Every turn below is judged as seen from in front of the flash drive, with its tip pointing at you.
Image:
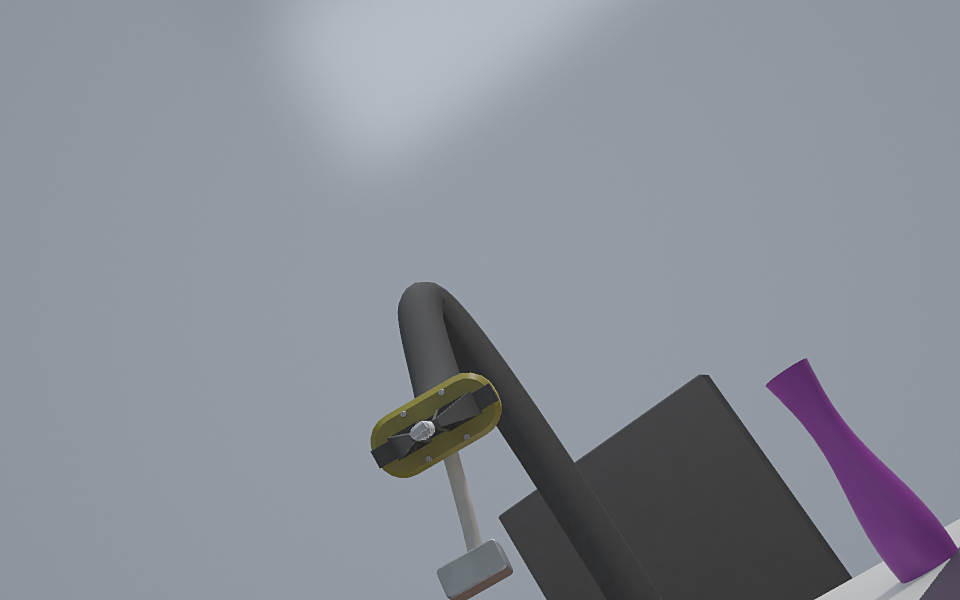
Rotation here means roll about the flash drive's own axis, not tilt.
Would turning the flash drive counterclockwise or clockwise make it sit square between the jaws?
Clockwise
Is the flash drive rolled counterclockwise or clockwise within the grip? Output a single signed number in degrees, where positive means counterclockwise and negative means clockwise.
+9
